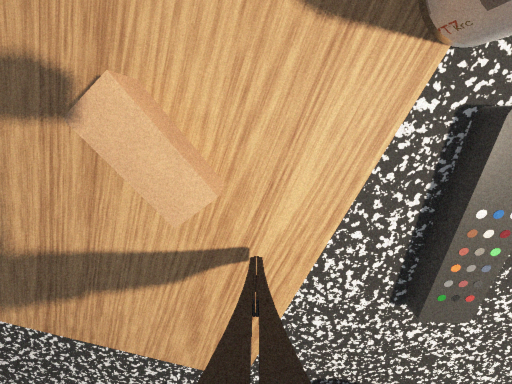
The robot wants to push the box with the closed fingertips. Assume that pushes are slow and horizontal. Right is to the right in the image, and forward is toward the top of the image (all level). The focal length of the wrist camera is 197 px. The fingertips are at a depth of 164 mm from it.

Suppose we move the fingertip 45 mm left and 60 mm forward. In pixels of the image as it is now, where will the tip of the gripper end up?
[193, 196]

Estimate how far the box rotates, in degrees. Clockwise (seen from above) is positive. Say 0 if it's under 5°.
0

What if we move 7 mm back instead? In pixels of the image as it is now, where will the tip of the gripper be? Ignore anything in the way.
[256, 270]

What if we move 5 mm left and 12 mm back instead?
[250, 274]
